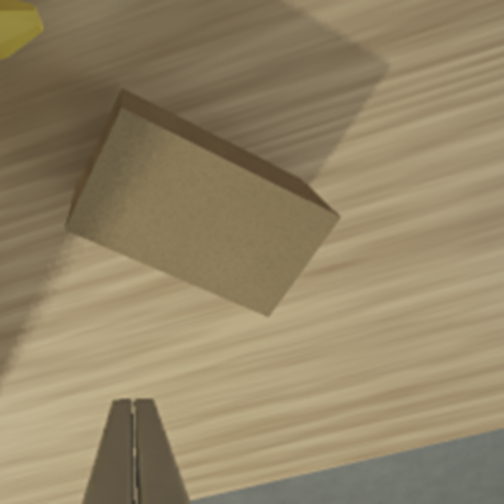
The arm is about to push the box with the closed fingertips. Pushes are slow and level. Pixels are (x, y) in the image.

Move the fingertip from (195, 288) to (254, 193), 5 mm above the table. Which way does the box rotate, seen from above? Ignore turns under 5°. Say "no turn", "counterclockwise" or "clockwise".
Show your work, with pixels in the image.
In the image, it goes mostly up.
The center of mass is at (194, 201). Projected to the push's height, it's at (189, 186).
The push's line passes right of the center of mass.
Pushing up, right of the center of mass, turns it counterclockwise.
Answer: counterclockwise
